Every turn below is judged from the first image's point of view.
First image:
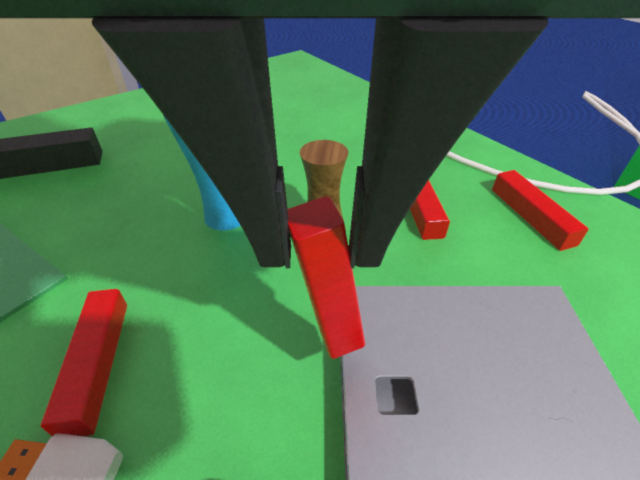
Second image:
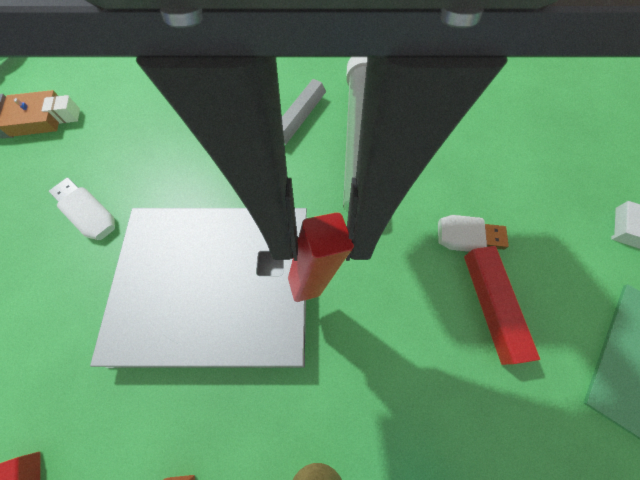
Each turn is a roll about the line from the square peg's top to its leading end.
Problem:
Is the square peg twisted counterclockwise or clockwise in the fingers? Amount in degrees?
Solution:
counterclockwise, 18°

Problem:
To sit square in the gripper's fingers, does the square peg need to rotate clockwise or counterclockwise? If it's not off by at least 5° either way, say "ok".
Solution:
clockwise
